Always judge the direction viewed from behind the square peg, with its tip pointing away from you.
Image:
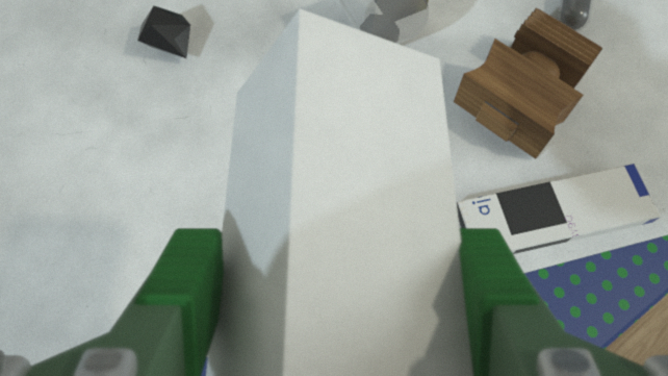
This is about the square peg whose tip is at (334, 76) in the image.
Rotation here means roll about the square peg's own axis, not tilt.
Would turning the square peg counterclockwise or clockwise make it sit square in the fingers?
counterclockwise
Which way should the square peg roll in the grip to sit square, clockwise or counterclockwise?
counterclockwise
